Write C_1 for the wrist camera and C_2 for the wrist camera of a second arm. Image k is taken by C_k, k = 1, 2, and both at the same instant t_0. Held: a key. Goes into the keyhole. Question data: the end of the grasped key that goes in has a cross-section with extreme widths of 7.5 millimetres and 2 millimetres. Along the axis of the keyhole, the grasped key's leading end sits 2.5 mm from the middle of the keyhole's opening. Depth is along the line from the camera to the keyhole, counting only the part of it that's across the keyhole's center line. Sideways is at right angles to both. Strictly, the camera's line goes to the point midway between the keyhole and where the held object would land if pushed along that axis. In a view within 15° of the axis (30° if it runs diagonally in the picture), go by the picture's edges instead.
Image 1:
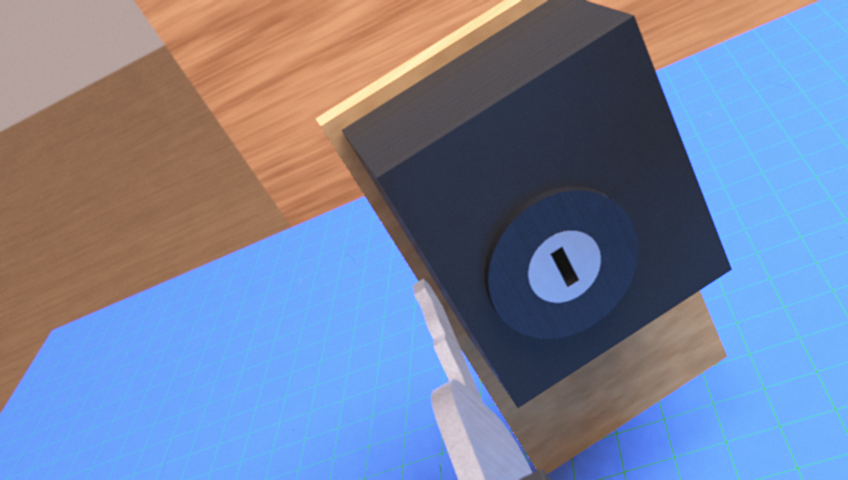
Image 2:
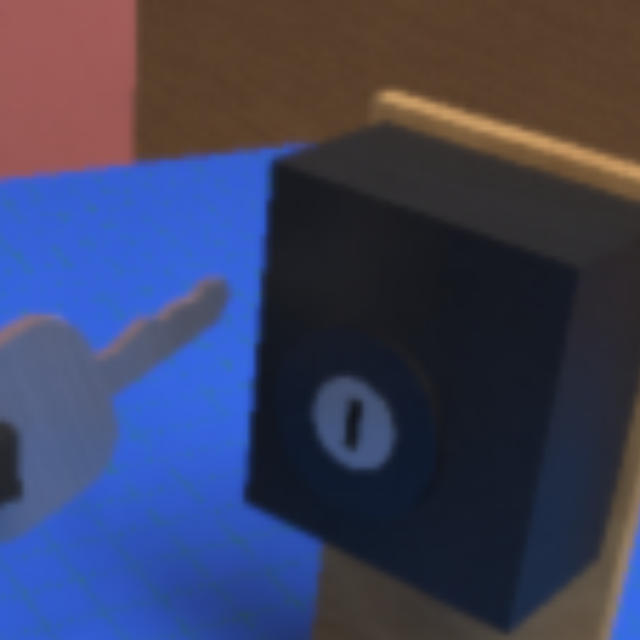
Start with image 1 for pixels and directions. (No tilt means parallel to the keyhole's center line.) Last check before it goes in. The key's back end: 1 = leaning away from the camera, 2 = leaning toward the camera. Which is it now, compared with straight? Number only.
1

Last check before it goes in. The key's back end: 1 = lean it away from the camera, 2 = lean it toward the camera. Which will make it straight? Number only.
2

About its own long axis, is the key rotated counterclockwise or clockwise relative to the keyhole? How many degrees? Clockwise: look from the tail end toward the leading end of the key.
6° counterclockwise

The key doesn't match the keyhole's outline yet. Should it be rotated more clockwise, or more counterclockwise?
It should be rotated more clockwise.

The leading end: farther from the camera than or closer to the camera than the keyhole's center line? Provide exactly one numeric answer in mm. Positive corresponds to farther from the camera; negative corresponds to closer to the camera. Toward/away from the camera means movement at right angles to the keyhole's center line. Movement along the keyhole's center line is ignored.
-17.4

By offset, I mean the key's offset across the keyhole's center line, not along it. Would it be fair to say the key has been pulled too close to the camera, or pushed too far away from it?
pulled
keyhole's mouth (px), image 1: [564, 267]
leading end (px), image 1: [421, 285]
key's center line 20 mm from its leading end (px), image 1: [461, 384]
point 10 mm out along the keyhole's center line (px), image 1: [591, 292]
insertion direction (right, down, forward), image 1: [-0.28, -0.39, 0.88]
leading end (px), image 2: [224, 285]
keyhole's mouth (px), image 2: [353, 424]
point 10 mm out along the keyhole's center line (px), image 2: [309, 449]
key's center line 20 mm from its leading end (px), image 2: [117, 361]
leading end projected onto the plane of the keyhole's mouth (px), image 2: [236, 280]
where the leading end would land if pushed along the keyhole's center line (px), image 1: [416, 278]
